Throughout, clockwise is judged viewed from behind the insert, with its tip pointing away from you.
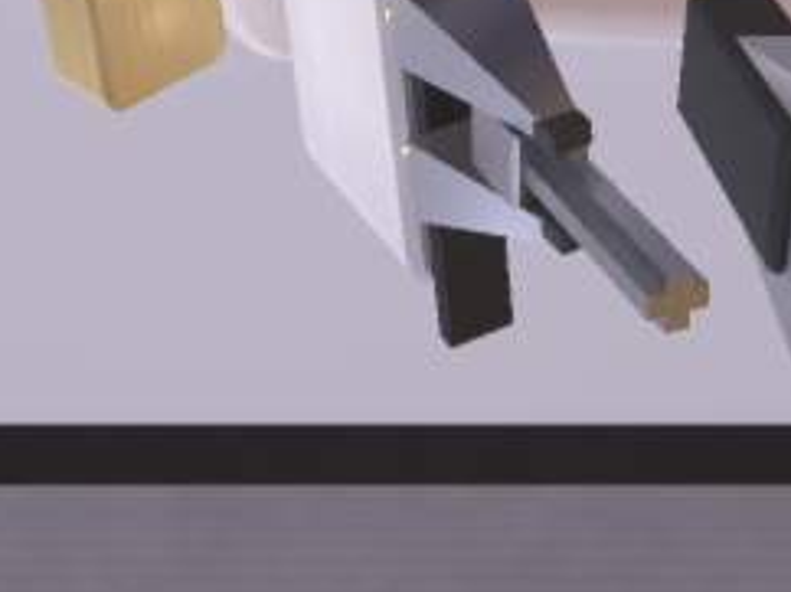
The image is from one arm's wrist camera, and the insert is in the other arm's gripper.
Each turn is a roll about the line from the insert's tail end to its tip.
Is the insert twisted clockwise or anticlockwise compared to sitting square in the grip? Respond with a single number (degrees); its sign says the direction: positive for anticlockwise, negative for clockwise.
6
